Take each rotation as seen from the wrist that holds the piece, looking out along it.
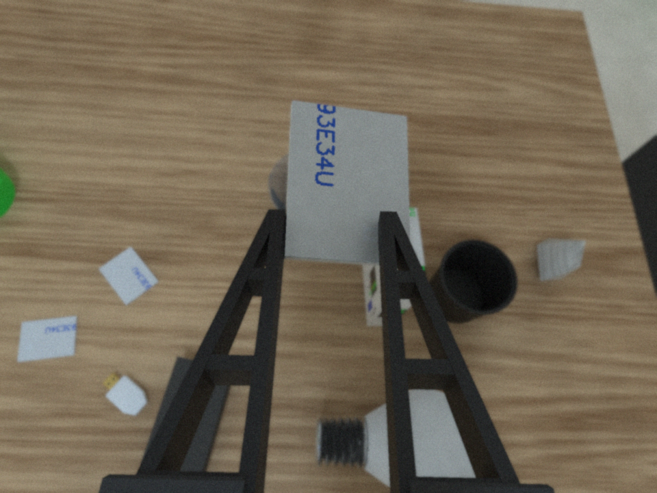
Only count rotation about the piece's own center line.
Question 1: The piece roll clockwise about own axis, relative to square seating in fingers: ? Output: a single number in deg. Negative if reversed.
12
